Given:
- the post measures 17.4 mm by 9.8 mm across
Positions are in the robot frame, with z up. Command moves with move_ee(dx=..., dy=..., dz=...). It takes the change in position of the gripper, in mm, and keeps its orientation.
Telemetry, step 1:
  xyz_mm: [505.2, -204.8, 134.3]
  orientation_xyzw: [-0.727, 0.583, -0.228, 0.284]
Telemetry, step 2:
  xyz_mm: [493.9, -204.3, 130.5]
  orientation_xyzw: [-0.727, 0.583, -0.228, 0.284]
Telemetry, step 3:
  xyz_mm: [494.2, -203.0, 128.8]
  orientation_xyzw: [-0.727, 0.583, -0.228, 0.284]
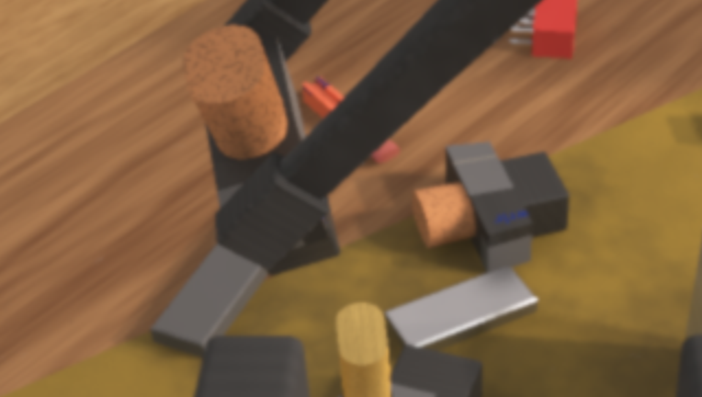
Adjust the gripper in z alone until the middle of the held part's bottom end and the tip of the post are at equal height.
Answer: move_ee(dx=0.0, dy=0.0, dz=-14.1)
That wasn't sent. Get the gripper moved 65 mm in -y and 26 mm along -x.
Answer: move_ee(dx=-26.0, dy=-65.0, dz=0.0)
